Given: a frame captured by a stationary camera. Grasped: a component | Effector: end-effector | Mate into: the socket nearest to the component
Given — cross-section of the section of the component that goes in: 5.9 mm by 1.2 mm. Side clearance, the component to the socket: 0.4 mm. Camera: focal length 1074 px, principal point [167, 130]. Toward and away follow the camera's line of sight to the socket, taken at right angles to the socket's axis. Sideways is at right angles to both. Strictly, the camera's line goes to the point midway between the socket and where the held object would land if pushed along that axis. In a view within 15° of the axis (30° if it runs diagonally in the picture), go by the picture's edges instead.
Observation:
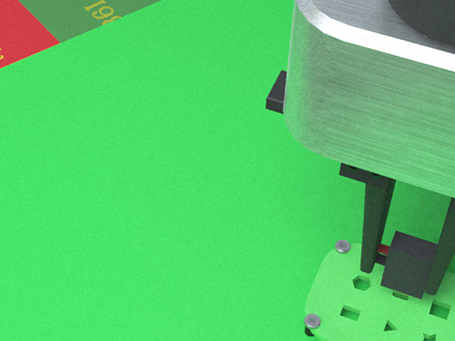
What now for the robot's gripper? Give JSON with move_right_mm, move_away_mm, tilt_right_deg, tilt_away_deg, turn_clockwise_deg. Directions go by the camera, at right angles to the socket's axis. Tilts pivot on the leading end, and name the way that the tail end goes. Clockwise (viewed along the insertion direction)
{"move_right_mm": 0.0, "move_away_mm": 0.0, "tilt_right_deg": 0, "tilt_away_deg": 0, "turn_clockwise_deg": 0}
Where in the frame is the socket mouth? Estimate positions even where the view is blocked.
[400, 296]
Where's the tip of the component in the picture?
[401, 292]
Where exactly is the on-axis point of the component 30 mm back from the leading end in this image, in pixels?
[413, 246]
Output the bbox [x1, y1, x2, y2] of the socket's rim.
[392, 292, 408, 300]
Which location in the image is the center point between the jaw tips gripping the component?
[400, 272]
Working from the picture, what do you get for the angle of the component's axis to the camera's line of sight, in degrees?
36°
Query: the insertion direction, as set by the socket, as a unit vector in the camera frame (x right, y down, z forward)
[0.01, 0.68, 0.73]
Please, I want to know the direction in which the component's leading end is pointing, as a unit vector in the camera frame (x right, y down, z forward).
[0.01, 0.68, 0.73]
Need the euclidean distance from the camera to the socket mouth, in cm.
44.1 cm
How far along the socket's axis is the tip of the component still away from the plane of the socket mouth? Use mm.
2.7 mm
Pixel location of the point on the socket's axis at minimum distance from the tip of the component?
[401, 292]
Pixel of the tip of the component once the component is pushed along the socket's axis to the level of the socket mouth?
[400, 296]
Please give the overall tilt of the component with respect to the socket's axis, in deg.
0°
